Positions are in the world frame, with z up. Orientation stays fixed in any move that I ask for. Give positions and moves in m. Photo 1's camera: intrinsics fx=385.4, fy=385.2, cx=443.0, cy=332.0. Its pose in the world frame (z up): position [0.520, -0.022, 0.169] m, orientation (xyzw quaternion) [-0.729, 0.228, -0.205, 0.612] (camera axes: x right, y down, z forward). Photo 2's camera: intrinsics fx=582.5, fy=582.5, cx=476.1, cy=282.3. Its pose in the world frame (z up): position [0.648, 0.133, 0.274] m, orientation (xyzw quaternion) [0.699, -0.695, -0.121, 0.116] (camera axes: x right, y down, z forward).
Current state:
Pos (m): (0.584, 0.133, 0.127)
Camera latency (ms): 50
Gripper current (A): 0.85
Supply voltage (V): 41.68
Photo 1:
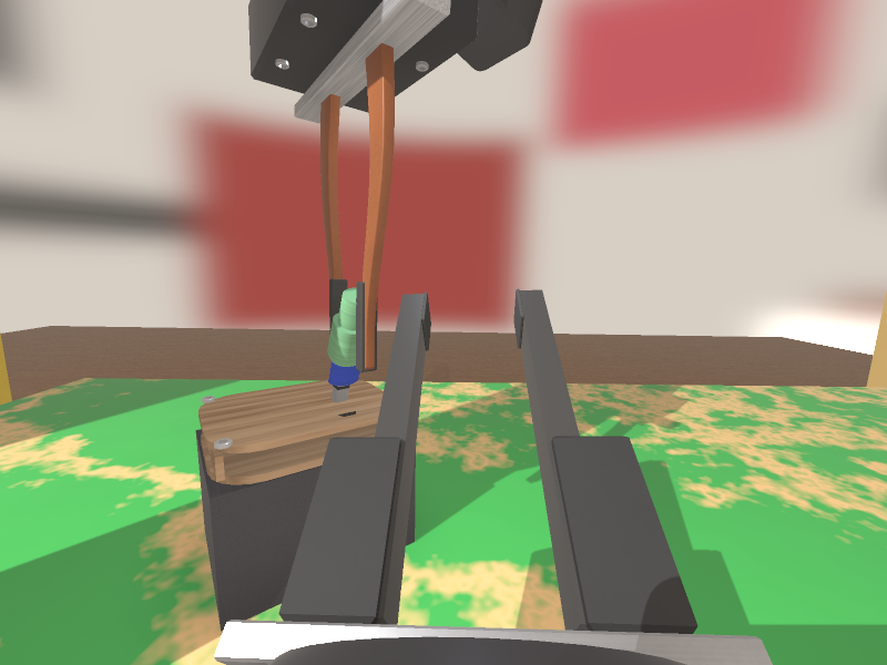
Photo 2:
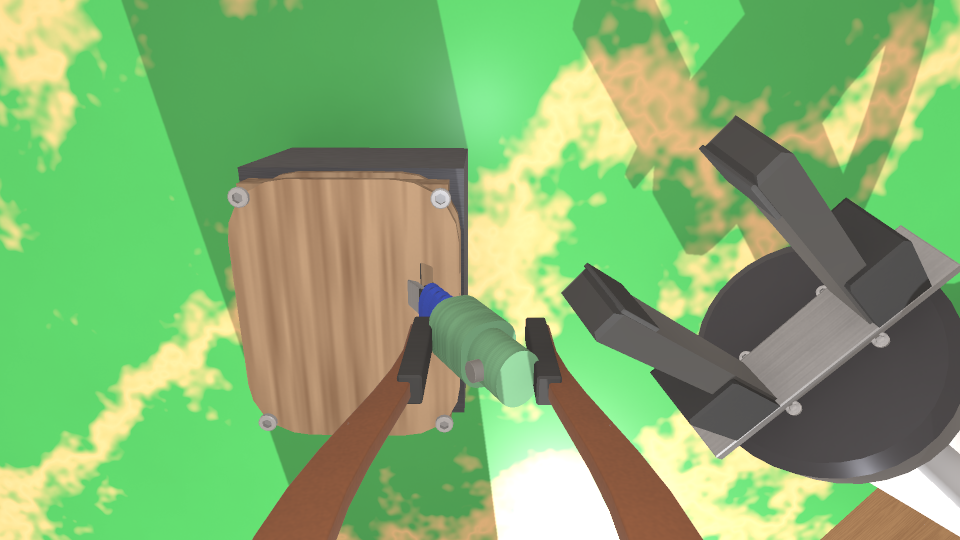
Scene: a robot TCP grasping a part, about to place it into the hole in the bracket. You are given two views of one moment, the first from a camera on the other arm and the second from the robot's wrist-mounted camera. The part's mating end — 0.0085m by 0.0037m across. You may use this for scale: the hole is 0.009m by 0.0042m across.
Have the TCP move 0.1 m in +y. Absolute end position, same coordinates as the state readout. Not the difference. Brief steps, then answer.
Now at (0.584, 0.133, 0.127)
Move by (0.000, 0.100, 0.000)
x: 0.584 + 0.000 = 0.584
y: 0.133 + 0.100 = 0.233
z: 0.127 + 0.000 = 0.127
Answer: (0.584, 0.233, 0.127)

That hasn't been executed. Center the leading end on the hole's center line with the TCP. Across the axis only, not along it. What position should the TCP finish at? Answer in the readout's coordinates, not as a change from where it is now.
(0.587, 0.129, 0.127)
